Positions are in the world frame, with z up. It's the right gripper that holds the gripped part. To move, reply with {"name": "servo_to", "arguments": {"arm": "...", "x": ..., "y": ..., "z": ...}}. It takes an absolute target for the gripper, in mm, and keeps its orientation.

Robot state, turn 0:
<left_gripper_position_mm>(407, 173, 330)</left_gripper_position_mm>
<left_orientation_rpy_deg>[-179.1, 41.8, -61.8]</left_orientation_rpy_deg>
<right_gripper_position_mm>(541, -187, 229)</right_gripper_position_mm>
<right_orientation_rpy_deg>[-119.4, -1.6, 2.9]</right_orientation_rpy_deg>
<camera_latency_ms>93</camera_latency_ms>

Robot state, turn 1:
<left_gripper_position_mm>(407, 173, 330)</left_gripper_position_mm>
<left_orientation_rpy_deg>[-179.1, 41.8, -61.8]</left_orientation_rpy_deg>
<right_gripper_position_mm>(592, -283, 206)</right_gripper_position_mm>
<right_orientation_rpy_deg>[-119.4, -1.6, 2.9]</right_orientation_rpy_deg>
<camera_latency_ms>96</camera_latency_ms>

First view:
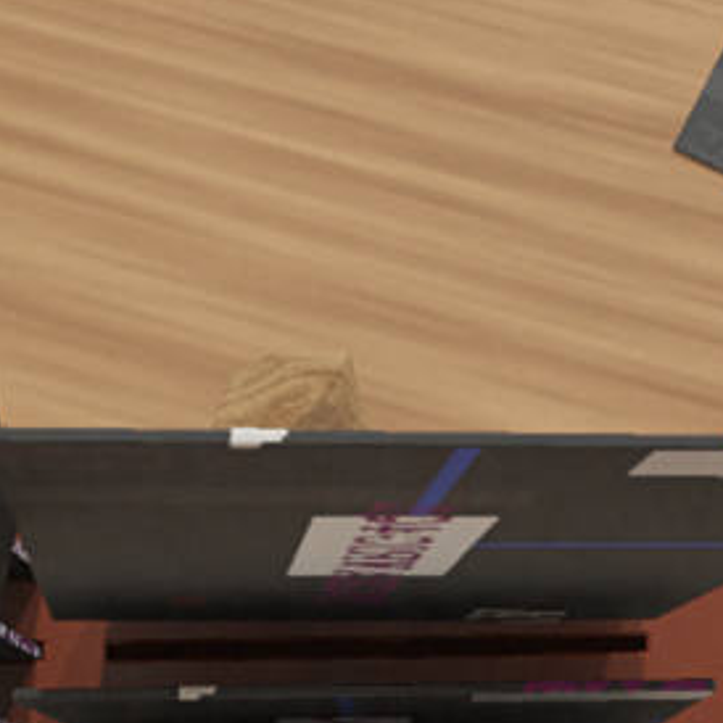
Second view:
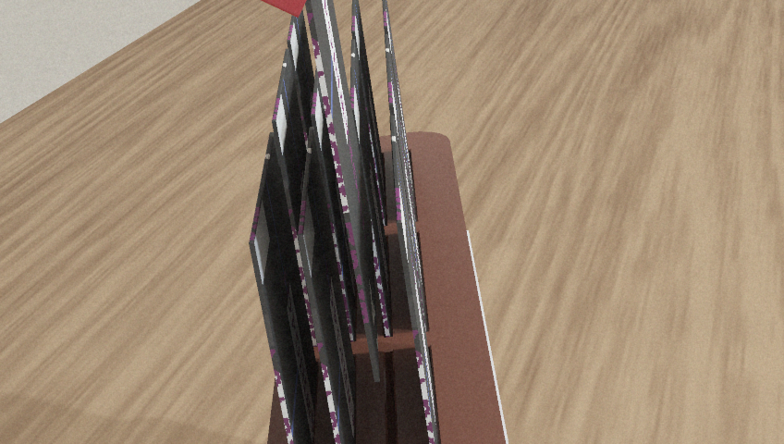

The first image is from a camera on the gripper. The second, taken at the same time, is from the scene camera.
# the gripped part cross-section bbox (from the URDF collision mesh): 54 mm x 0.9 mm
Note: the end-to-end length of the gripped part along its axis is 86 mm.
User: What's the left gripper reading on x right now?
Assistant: 407

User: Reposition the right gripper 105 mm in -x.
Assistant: {"name": "servo_to", "arguments": {"arm": "right", "x": 487, "y": -283, "z": 206}}
